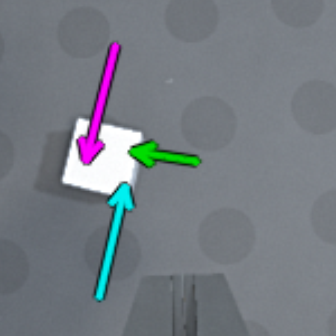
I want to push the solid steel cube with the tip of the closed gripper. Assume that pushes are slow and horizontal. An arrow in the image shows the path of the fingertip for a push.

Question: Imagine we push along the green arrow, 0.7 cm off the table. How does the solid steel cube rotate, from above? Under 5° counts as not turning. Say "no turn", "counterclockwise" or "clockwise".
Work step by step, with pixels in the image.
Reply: The push goes from [195, 161] to [134, 151].
In the image, it goes mostly left.
The center of mass is at [105, 161].
The push's line passes above the center of mass.
Pushing left, above the center of mass, turns it counterclockwise.
Answer: counterclockwise
